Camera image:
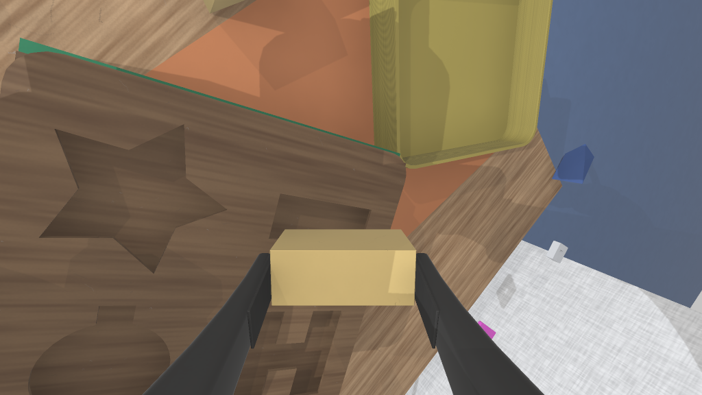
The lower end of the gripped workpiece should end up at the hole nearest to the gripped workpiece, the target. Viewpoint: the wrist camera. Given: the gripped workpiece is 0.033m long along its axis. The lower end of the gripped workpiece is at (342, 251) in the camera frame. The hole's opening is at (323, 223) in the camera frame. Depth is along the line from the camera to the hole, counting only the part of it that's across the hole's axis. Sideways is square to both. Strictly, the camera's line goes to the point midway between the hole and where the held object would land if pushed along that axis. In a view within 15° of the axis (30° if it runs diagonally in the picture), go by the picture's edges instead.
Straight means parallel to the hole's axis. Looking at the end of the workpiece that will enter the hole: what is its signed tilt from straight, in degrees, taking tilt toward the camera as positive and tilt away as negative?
-25°
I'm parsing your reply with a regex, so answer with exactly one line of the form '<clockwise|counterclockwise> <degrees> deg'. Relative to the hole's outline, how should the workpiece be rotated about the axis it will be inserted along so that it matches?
clockwise 16 deg
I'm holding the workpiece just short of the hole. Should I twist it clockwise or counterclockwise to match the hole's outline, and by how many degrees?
Clockwise, 16 degrees.
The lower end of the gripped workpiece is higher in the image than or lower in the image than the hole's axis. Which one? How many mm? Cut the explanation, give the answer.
Lower, 4.6 mm
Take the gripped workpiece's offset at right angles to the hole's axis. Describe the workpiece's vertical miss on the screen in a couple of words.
Too far down
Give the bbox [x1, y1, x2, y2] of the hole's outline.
[268, 193, 371, 247]
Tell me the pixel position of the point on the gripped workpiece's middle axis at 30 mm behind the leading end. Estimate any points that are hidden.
(343, 275)
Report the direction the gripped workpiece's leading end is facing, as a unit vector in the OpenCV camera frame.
[0.00, -0.14, 0.99]
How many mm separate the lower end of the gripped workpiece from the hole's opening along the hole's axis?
29.5 mm
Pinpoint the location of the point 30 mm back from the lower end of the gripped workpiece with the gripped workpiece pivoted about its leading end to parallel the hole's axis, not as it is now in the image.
(375, 281)
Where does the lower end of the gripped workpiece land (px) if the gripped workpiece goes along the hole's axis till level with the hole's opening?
(319, 230)
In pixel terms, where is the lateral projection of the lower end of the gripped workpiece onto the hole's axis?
(347, 243)
